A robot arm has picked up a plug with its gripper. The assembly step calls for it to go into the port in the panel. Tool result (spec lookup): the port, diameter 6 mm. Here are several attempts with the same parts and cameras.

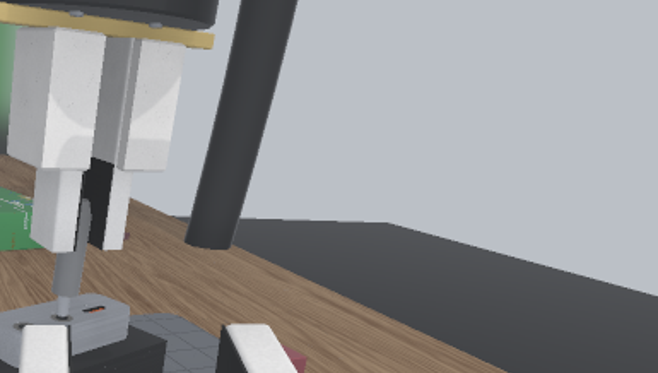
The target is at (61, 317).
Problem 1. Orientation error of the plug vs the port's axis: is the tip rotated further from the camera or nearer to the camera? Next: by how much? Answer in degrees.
Further, 2°

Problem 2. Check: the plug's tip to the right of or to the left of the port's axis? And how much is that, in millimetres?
0 mm

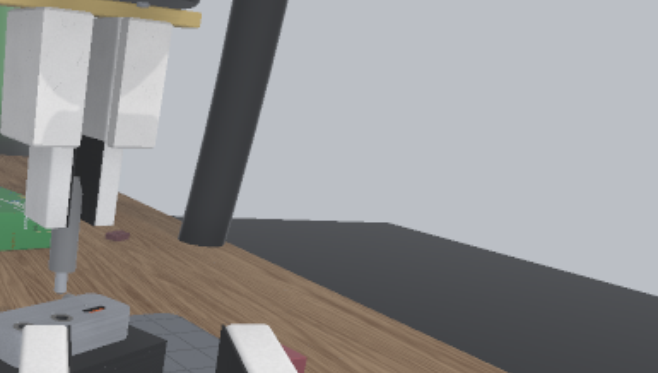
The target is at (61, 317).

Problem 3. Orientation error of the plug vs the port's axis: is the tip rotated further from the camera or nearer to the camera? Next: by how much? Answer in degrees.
Further, 1°

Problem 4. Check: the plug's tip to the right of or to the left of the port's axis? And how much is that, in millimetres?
Left, 2 mm

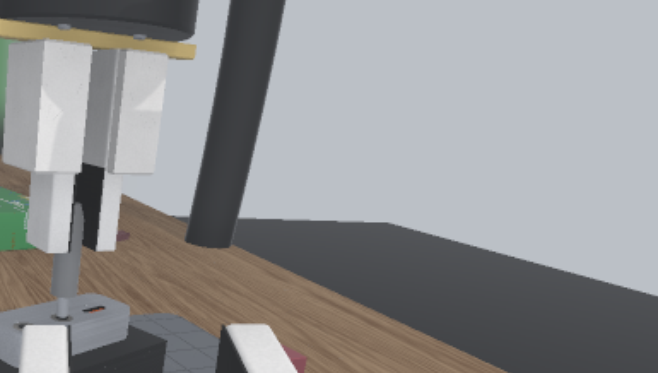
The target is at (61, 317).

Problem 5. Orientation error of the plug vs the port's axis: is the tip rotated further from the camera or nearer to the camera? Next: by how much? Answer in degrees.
0°

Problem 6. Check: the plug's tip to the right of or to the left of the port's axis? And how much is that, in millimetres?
0 mm

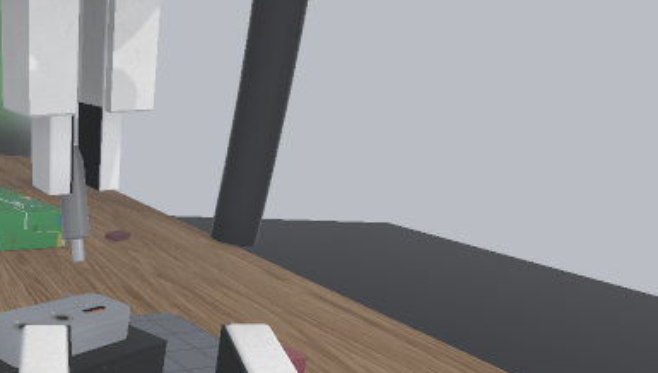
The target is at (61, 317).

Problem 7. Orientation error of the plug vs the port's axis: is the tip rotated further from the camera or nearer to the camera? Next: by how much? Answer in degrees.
Nearer, 17°

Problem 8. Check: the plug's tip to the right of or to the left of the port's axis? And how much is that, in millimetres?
Right, 5 mm

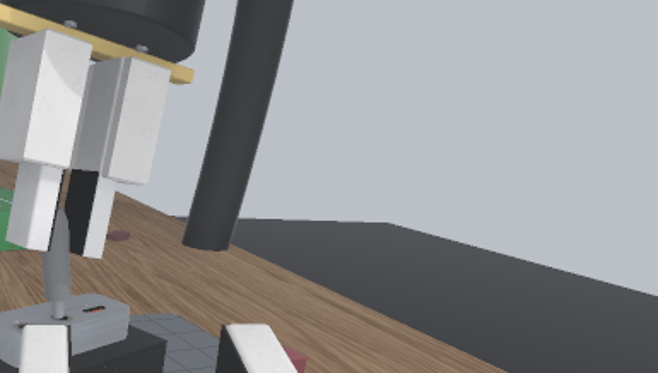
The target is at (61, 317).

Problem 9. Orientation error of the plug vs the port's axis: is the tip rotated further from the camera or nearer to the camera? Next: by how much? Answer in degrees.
Further, 10°

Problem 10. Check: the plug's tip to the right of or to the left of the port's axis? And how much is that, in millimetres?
Left, 1 mm

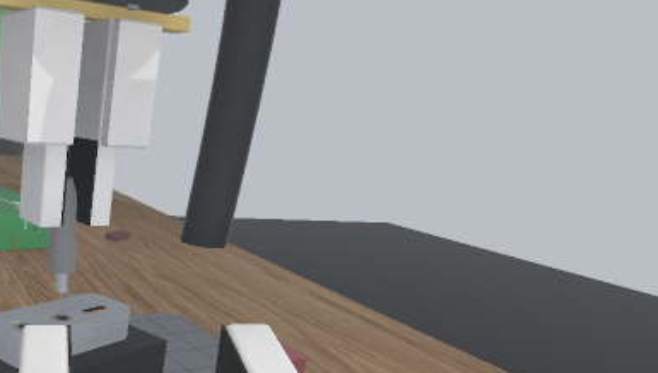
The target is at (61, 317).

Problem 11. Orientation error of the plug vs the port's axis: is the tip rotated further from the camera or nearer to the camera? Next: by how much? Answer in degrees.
Further, 2°

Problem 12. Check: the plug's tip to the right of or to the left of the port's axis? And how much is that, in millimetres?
Left, 1 mm

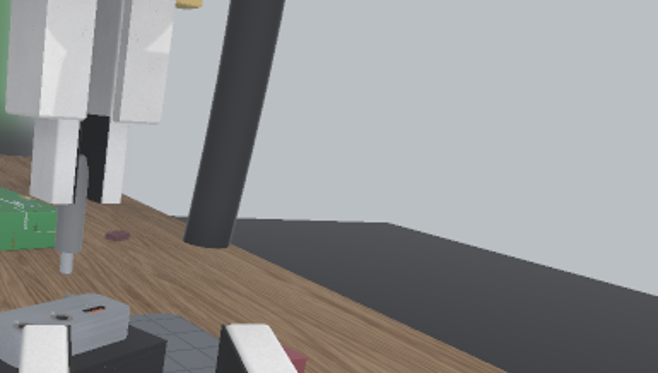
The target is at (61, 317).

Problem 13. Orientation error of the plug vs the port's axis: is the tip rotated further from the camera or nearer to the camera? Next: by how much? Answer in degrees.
0°

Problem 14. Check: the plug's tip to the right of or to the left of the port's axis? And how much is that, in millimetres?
0 mm
